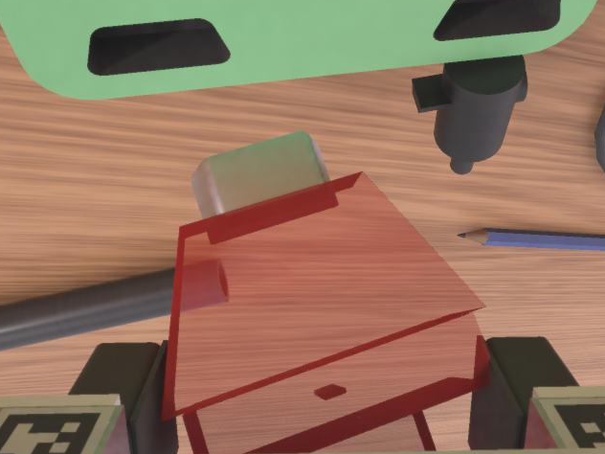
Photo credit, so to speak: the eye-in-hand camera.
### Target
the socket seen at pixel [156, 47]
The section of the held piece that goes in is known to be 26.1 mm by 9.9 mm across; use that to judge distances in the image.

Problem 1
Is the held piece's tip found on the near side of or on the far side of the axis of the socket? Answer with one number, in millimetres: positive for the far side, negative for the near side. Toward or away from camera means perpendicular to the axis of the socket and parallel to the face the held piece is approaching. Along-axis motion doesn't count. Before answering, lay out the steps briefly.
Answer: Leading end at [254, 151], socket at [156, 47]
Gap along the axis ≈ 26.3 mm
Pushed straight in, it lands at [238, 50]
Its miss has a component of 8.5 px to the far side
Scale that way ≈ 3.59 px/mm
Offset = 8.5 / 3.59 = 2.4 mm
Final answer: 2.4
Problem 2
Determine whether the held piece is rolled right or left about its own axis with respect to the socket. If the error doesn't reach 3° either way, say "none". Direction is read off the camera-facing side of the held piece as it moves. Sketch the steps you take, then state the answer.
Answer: Across its leading end, its midline runs from [192, 169] to [313, 134]
Matched to the socket, that would run from [192, 169] to [313, 134]
So it's rolled about 0°
Final answer: none
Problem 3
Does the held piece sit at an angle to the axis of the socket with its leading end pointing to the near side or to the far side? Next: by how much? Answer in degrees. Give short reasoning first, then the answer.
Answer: If it were straight, the held piece would be seen about 54° from end-on
It's seen about 74° from end-on
Its tail end leans 74 - 54 = 20° to the far side, so its leading end points to the near side
Final answer: near side, 20°
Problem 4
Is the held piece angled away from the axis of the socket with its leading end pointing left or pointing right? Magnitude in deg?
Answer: left, 11°
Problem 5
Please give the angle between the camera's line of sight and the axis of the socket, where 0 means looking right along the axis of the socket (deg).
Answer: 45°
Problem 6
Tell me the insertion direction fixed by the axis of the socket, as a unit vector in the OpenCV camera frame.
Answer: [-0.18, -0.86, 0.48]
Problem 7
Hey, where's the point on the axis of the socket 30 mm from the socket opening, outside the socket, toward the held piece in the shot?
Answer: [165, 168]
